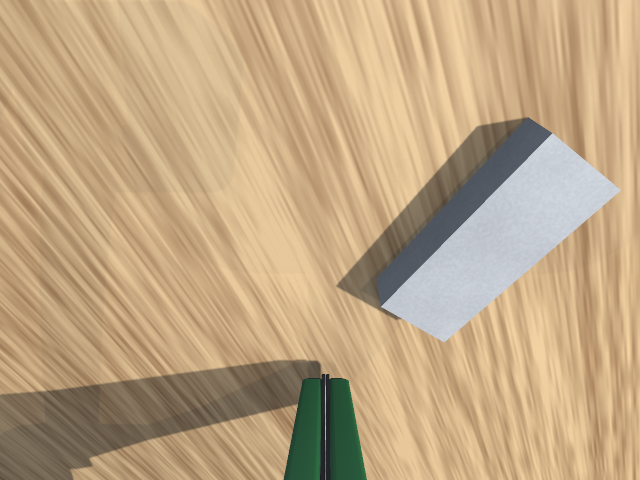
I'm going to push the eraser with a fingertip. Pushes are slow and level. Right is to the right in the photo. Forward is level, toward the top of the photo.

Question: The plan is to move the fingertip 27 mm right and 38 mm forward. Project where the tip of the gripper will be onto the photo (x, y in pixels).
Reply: [437, 293]

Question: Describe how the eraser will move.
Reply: It slides along with almost no turn.
